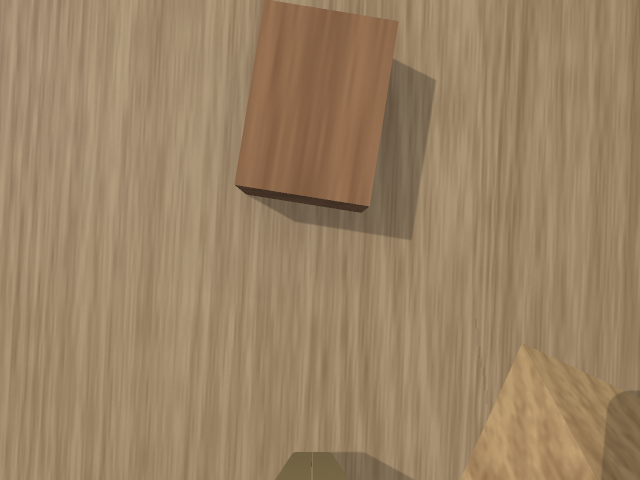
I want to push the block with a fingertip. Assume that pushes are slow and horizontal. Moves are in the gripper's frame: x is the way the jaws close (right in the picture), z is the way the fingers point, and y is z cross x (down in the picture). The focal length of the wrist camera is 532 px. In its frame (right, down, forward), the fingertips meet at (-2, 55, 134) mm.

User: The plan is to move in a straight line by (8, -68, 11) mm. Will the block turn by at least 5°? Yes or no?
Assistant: Yes
